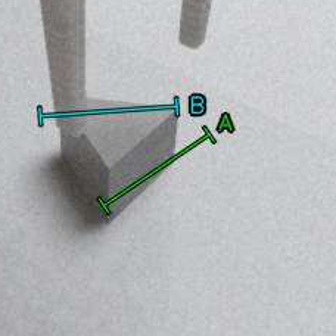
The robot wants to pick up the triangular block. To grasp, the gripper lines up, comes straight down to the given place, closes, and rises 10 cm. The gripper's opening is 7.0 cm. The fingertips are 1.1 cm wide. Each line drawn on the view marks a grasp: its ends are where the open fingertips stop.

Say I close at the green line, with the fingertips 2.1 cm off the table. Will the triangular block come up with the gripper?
No.
